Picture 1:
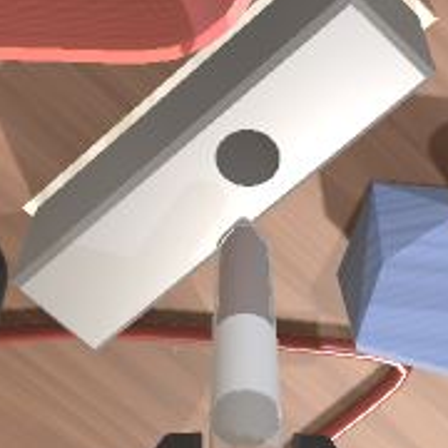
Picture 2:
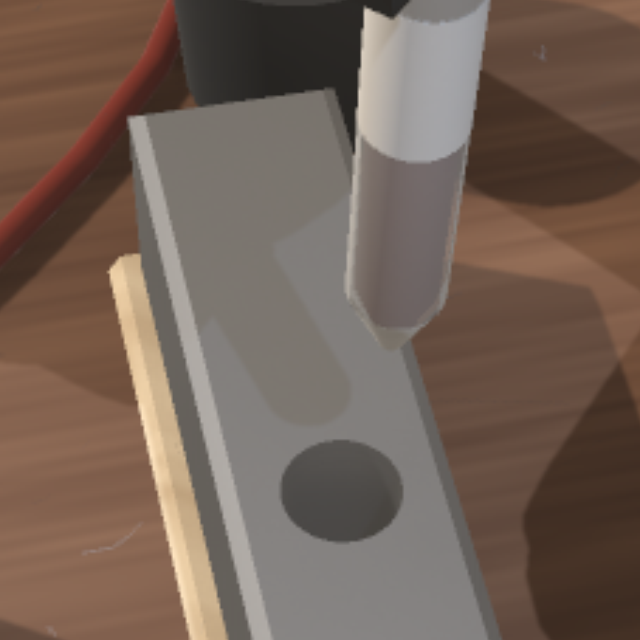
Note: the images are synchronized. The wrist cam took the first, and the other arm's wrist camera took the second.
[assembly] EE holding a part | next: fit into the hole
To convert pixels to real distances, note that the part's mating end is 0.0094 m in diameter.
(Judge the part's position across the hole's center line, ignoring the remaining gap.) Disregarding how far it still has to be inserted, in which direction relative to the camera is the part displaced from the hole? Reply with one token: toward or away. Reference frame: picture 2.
toward

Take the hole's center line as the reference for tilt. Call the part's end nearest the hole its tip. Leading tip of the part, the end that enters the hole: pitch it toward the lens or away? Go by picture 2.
Toward the lens

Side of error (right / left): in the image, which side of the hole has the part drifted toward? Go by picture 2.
Right
